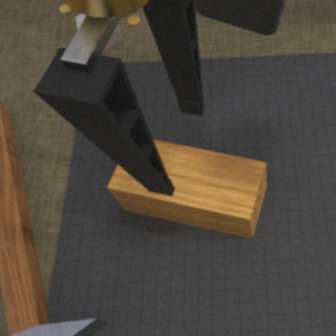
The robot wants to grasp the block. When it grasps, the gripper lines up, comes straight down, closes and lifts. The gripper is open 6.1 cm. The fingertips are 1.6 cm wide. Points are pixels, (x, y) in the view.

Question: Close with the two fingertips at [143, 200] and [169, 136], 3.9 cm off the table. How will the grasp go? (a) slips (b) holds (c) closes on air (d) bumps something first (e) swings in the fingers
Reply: b
